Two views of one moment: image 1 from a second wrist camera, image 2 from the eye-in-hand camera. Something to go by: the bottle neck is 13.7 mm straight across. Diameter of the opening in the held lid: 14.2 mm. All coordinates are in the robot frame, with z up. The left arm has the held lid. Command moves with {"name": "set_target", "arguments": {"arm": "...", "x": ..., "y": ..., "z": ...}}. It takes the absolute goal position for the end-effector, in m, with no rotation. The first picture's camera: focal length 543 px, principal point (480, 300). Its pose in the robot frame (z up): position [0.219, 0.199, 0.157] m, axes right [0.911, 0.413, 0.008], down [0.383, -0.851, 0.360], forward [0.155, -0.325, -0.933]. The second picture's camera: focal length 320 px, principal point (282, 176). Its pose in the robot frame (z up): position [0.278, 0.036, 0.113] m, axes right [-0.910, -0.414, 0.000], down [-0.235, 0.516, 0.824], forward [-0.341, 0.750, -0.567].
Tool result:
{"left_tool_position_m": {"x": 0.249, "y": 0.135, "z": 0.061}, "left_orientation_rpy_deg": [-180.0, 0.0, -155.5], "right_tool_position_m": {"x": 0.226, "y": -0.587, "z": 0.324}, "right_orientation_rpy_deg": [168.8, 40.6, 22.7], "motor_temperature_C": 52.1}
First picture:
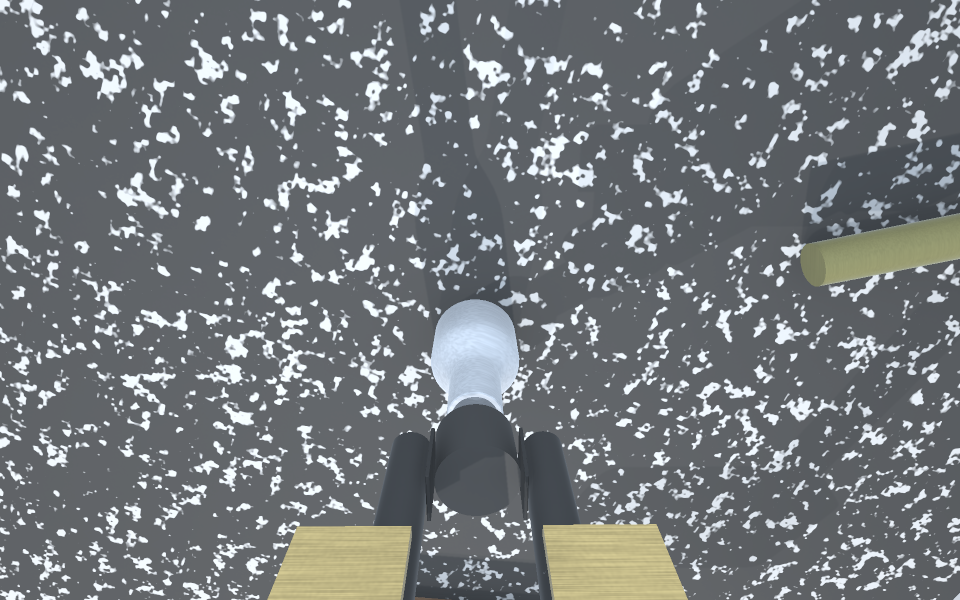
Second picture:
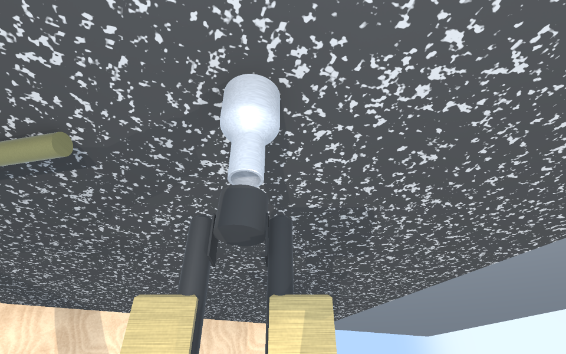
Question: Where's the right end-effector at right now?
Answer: {"x": 0.226, "y": -0.587, "z": 0.324}
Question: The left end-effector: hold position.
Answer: {"name": "set_target", "arguments": {"arm": "left", "x": 0.249, "y": 0.135, "z": 0.061}}
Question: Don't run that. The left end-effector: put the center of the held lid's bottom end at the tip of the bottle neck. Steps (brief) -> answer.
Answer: Now at {"x": 0.249, "y": 0.135, "z": 0.061}
Move by {"x": 0.000, "y": 0.000, "z": -0.008}
x: 0.249 + 0.000 = 0.249
y: 0.135 + 0.000 = 0.135
z: 0.061 - 0.008 = 0.053
Final answer: {"name": "set_target", "arguments": {"arm": "left", "x": 0.249, "y": 0.135, "z": 0.053}}
